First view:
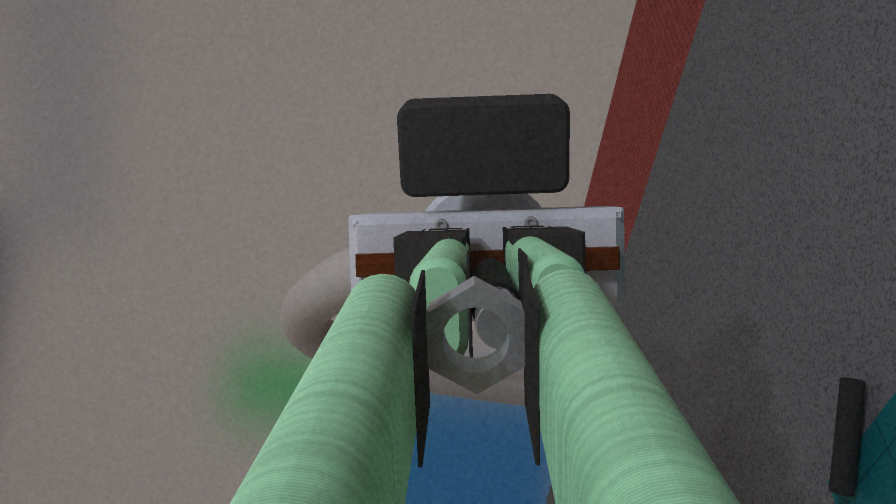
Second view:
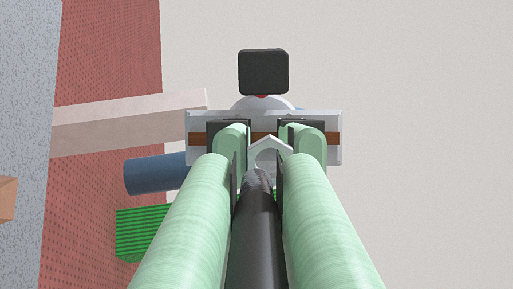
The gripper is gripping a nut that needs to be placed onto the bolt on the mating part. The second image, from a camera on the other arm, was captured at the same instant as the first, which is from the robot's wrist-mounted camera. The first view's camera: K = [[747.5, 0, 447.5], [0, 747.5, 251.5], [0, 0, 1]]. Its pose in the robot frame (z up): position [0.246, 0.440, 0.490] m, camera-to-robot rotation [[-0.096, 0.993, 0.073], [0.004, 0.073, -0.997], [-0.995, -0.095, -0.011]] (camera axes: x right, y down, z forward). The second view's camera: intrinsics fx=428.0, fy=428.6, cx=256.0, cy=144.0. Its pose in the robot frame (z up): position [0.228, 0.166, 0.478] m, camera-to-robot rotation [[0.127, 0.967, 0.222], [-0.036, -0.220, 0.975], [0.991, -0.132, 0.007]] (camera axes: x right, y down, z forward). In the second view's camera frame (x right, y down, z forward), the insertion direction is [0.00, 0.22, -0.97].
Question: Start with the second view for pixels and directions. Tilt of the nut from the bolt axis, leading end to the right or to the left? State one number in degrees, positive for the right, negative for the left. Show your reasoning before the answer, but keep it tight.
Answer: Leading end at [270, 163]
10 mm back along its center line: [269, 158]
If it were straight, that would be at [269, 156]
The difference has a component of 0.2 px to the left
At about 2.69 px/mm, that's 0.2 / 2.69 = 0.1 mm
Its rear end leans asin(0.1 / 10) = 1° that way, so its leading end points to the right
=> 1

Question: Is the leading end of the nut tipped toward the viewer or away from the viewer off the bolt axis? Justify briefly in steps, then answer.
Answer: Leading end at [270, 163]
10 mm back along its center line: [269, 158]
If it were straight, that would be at [269, 156]
The difference has a component of 2.0 px away from the viewer
At about 2.6 px/mm, that's 2.0 / 2.6 = 0.8 mm
Its rear end leans asin(0.8 / 10) = 5° that way, so its leading end points toward the viewer
=> toward

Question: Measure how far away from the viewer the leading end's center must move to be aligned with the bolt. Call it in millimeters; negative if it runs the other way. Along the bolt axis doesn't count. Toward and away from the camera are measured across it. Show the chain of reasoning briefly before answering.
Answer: Leading end at [270, 163], bolt at [256, 182]
Gap along the axis ≈ 14.7 mm
Pushed straight on, it lands at [271, 175]
Its miss has a component of 5.7 px toward the viewer
Scale that way ≈ 3.03 px/mm
Offset = 5.7 / 3.03 = 1.9 mm
=> 1.9
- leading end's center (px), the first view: [475, 327]
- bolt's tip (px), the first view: [500, 325]
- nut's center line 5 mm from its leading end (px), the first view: [475, 334]
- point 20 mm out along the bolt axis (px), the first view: [504, 345]
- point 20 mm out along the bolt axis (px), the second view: [256, 165]
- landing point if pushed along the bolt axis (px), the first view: [475, 314]
